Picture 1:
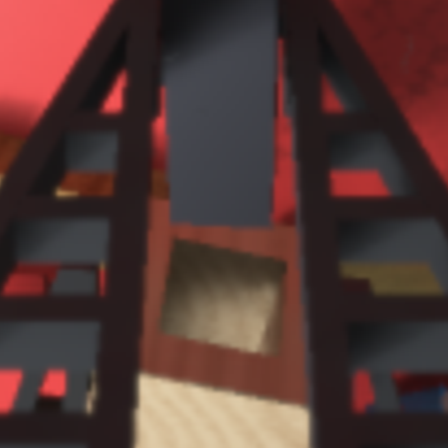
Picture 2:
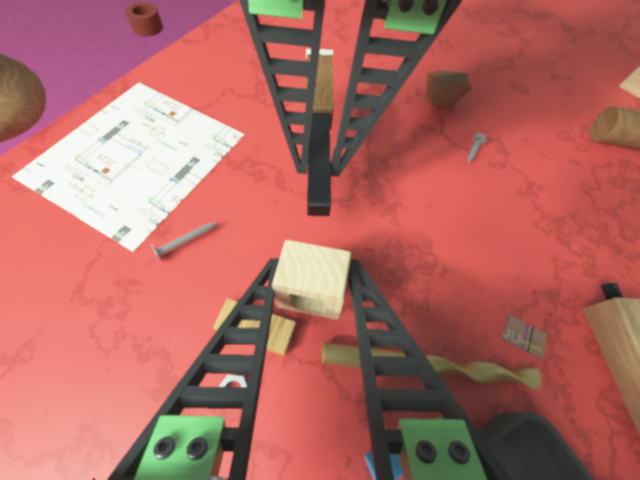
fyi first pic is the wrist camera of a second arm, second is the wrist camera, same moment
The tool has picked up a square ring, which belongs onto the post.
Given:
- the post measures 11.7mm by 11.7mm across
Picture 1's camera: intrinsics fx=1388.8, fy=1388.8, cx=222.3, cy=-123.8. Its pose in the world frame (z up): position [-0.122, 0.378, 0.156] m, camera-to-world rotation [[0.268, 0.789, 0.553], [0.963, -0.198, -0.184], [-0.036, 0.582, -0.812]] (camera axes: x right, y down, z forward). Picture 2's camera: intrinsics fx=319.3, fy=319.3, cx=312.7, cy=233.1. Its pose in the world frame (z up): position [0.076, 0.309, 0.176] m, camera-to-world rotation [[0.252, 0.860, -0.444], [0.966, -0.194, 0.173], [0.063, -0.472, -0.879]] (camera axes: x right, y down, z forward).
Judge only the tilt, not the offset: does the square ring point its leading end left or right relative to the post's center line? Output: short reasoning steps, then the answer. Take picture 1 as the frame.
Leading end at (224, 294)
20 mm back along its center line: (196, 388)
If it were straight, that would be at (225, 384)
The difference has a component of 28.7 px left
At about 7.19 px/mm, that's 28.7 / 7.19 = 4.0 mm
Its back end leans asin(4.0 / 20) = 12° that way, so its leading end points right
Final answer: Right

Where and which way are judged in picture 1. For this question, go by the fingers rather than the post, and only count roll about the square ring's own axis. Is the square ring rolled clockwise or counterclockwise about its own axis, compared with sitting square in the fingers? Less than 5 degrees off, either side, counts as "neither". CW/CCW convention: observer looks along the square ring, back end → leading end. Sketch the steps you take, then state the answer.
Across its leading end, its midline runs from (116, 272) to (332, 317)
Square in the fingers, that would run from (116, 272) to (332, 317)
So it's rolled about 0°
Final answer: neither

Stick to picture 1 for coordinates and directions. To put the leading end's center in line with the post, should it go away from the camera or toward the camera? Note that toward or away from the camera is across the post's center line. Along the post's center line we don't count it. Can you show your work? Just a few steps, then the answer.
Picture 1: leading end at (224, 294), post at (224, 193)
Picture 2: leading end at (317, 260), post at (318, 211)
Let g be the gap along the axis, d the offset away from picture 1's camera, and s the offset to the right in picture 1
s ≈ -0.1 mm
In picture 1 it looks 13.0 mm out along the axis: 0.65 g - 0.76 d = 13.0
In picture 2 it looks 22.7 mm out along the axis: 0.85 g + 0.52 d + 0.06 s = 22.7
Solving: g = 24.4 mm, d = 3.8 mm
Final answer: Toward
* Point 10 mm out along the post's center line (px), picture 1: (225, 247)
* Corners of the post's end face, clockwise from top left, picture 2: (308, 205), (329, 206), (327, 216), (308, 216)
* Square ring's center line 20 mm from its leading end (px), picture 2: (308, 301)
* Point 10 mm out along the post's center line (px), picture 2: (318, 229)
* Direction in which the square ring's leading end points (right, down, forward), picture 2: [0.20, -0.84, 0.51]
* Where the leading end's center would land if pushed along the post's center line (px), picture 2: (317, 215)
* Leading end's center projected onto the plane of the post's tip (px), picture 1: (223, 168)
